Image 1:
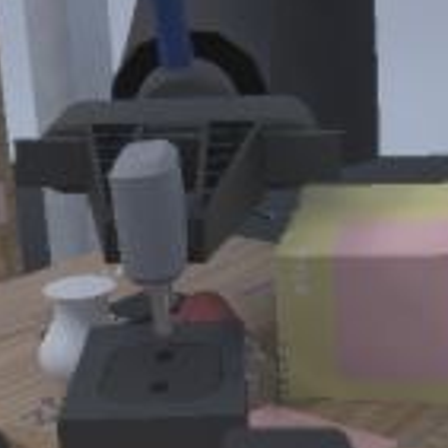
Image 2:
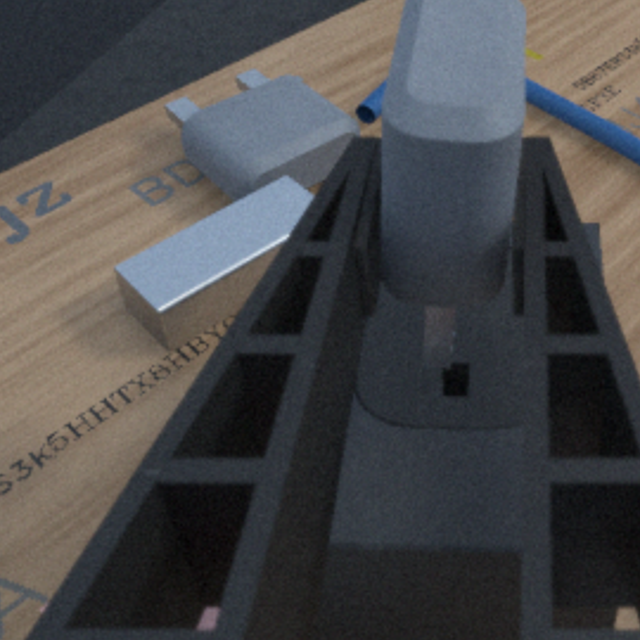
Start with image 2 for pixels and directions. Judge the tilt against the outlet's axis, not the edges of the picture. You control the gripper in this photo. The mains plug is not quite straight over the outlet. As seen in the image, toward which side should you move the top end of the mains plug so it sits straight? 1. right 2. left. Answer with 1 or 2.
2
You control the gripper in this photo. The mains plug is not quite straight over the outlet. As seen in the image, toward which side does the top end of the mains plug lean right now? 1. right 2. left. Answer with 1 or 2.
1
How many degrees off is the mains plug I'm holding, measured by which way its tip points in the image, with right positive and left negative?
-3°
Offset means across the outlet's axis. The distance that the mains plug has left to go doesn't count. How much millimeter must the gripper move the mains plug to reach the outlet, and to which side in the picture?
2 mm to the right
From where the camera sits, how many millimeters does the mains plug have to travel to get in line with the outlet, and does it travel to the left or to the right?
2 mm, to the right
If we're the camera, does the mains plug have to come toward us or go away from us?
away from us
